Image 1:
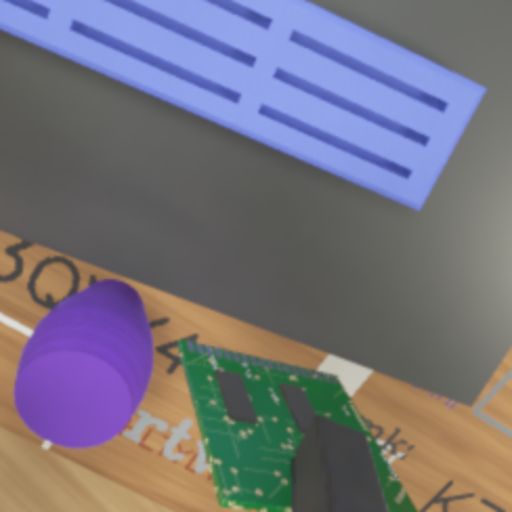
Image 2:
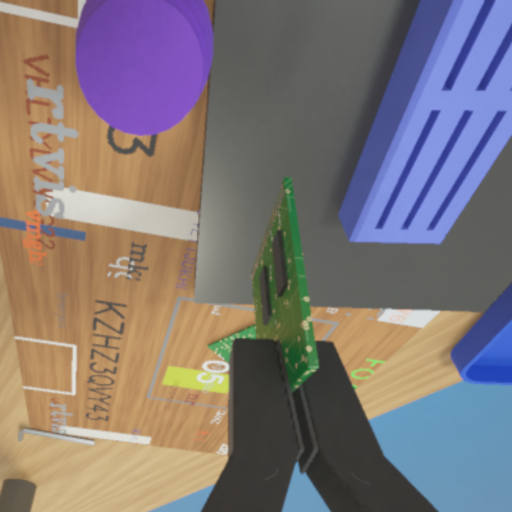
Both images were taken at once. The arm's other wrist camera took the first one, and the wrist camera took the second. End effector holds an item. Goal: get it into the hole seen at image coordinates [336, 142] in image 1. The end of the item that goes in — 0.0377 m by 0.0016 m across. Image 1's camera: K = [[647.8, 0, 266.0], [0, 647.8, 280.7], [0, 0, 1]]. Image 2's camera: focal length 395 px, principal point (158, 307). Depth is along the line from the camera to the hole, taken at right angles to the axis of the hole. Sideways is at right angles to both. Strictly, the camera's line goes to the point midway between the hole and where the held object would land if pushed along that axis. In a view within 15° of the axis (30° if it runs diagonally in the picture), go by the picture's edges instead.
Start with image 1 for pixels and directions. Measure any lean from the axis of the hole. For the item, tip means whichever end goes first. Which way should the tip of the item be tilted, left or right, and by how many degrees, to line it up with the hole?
Right, 12 degrees
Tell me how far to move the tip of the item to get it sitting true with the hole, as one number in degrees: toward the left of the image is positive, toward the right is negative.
-12°
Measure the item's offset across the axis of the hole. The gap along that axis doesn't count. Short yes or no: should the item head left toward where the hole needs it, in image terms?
No
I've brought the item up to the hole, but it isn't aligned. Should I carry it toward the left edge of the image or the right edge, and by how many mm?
The right edge, 26.6 mm
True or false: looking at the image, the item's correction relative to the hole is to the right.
True
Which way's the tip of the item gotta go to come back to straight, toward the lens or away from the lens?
Away
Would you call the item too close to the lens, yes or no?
No
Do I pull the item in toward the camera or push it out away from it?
Pull it in toward the camera, 34.9 mm.
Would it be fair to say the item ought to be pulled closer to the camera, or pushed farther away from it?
pulled
